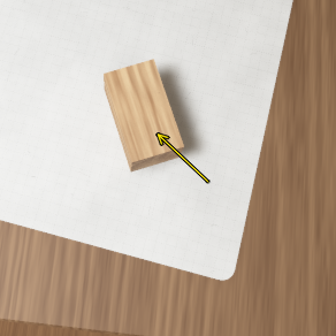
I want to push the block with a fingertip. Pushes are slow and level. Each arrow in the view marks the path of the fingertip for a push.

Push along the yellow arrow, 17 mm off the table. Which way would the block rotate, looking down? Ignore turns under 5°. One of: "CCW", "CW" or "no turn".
no turn
